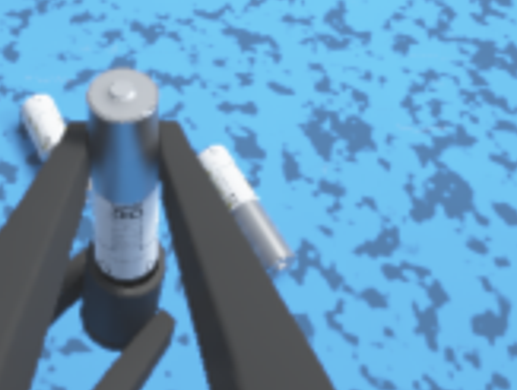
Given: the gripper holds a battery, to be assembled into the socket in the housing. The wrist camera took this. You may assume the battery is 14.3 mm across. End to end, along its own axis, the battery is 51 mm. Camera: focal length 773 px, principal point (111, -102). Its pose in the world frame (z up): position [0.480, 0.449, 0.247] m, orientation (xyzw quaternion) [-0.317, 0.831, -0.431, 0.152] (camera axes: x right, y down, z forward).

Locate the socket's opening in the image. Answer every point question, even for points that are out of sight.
(126, 256)

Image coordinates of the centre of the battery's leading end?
(126, 250)

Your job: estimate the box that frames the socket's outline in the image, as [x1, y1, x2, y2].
[94, 228, 159, 287]

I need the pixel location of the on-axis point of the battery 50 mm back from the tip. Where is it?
(122, 93)

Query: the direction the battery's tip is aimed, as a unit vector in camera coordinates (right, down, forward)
[0.02, 0.85, 0.52]

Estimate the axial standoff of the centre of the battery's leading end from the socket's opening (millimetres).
2.3 mm

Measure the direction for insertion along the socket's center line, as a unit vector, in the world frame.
[0.00, 0.10, -1.00]

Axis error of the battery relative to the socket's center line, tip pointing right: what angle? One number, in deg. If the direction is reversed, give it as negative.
+6.2

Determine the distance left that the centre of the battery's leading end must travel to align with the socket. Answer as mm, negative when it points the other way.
-0.4

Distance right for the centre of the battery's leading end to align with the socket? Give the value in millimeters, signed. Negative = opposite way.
+0.4

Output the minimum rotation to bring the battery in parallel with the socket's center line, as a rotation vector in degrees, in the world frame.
[4, -5, 0]

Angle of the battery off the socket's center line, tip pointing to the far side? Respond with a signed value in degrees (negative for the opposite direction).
+1.1

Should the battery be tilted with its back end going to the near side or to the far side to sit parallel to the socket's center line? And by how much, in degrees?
Far side, 1.1°
